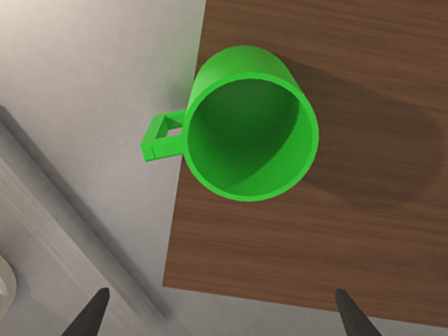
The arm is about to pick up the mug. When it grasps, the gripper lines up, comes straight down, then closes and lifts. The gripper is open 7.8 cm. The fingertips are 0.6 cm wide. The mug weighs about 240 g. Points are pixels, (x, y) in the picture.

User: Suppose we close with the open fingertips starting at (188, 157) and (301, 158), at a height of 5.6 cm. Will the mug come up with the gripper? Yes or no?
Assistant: No
